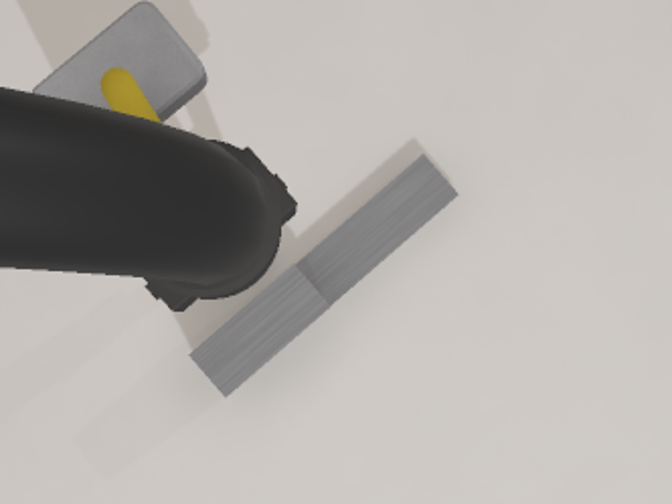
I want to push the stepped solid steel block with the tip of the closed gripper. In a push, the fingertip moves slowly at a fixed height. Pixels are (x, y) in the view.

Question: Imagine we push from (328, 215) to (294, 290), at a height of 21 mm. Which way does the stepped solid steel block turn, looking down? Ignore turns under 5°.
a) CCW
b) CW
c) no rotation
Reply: c
